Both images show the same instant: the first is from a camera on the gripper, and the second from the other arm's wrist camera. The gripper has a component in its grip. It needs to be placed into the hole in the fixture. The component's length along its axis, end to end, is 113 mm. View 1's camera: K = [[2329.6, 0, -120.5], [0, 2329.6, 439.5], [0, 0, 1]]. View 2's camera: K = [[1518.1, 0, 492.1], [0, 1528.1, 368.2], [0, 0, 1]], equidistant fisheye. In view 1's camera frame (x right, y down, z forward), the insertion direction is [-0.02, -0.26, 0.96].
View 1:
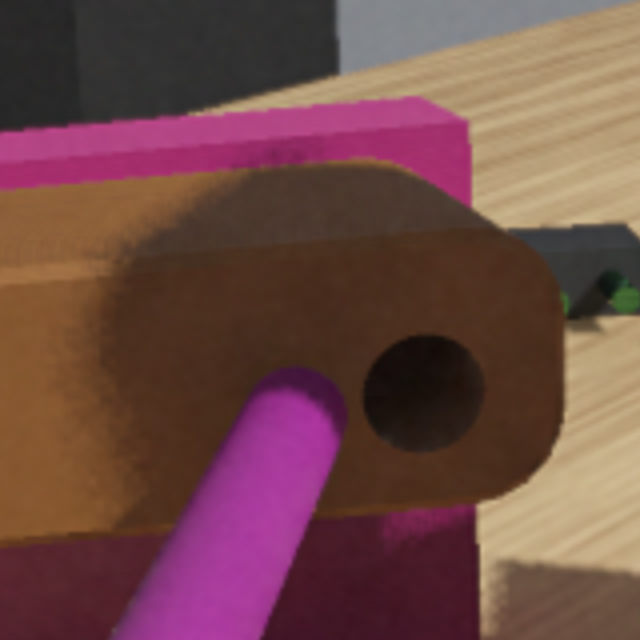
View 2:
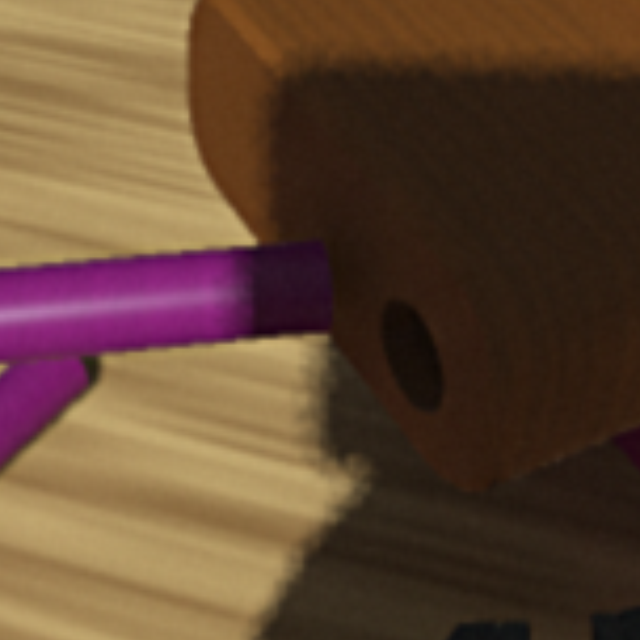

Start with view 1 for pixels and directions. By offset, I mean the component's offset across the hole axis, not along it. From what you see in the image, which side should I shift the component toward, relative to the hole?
The right

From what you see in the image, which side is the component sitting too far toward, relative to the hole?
The left

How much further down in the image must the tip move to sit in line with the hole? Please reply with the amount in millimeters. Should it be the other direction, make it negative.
-1.2

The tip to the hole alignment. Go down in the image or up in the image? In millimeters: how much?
1.2 mm up

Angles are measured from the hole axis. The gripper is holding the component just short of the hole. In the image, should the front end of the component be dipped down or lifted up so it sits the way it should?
down

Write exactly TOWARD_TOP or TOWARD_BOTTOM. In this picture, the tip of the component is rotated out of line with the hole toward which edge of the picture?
TOWARD_TOP

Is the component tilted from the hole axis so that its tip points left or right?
Right

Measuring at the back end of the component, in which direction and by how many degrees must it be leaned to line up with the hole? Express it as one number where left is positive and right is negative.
-18°
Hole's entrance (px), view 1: [423, 394]
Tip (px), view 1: [296, 415]
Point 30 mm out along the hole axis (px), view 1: [519, 488]
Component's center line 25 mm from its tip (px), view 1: [254, 501]
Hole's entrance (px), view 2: [411, 356]
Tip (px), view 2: [323, 286]
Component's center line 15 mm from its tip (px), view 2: [166, 300]
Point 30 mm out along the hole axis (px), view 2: [108, 467]
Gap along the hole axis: 2.6 mm
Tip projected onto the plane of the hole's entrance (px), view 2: [347, 278]
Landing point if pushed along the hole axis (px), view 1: [291, 408]

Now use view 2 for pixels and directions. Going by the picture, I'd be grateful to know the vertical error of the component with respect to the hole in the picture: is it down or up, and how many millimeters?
Up, 8.8 mm

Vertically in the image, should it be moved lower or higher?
Lower
